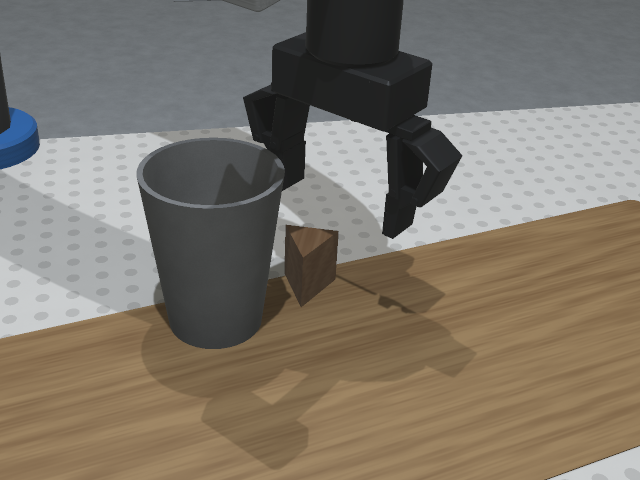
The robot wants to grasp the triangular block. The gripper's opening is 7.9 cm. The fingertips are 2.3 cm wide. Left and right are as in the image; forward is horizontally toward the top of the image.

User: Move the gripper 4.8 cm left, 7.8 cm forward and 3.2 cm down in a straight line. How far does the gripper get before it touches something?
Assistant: All the way
